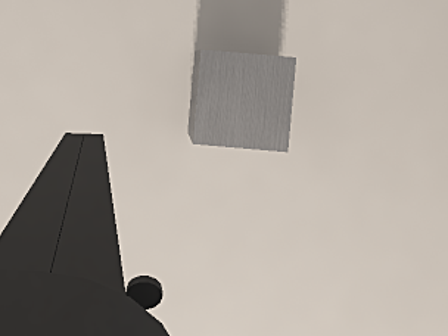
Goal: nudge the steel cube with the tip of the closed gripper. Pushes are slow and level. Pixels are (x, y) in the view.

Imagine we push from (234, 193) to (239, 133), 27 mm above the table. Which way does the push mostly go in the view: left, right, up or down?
up

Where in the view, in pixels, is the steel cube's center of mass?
(237, 97)

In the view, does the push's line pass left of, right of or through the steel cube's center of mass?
Through it

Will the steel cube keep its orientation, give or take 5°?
Yes
